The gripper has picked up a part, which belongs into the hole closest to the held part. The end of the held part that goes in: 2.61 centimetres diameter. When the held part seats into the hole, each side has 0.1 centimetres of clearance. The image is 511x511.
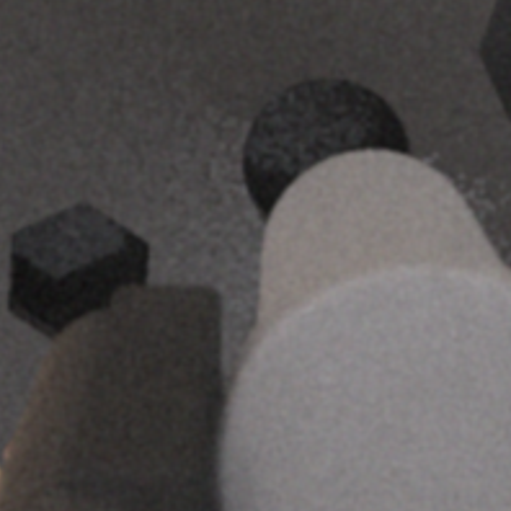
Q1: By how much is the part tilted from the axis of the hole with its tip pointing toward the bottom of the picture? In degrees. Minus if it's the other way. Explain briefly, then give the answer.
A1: Tip at [371, 258]
50 mm back along its center line: [394, 356]
If it were straight, that would be at [411, 370]
The difference has a component of 13.4 px toward the top of the picture
At about 10.38 px/mm, that's 13.4 / 10.38 = 1.3 mm
Its rear end leans asin(1.3 / 50) = 1° that way, so its tip points toward the bottom of the picture
So: +1
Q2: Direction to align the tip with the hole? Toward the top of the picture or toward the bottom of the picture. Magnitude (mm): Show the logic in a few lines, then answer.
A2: Tip at [371, 258], hole at [326, 162]
Gap along the axis ≈ 85.8 mm
Pushed straight in, it lands at [332, 148]
Its miss has a component of 13.7 px toward the top of the picture
Scale that way ≈ 6.01 px/mm
Offset = 13.7 / 6.01 = 2.3 mm
So: 2.3 mm down
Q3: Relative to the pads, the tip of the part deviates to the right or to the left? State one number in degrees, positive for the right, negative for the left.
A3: 0
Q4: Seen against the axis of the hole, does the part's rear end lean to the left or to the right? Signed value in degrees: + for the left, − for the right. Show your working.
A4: Tip at [371, 258]
50 mm back along its center line: [394, 356]
If it were straight, that would be at [411, 370]
The difference has a component of 16.6 px to the left
At about 10.68 px/mm, that's 16.6 / 10.68 = 1.6 mm
Its rear end leans asin(1.6 / 50) = 2° that way, so its tip points to the right
So: +2
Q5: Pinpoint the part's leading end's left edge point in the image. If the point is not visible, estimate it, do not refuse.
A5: [262, 258]
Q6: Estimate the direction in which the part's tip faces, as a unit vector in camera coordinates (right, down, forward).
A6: [0.01, -0.13, 0.99]
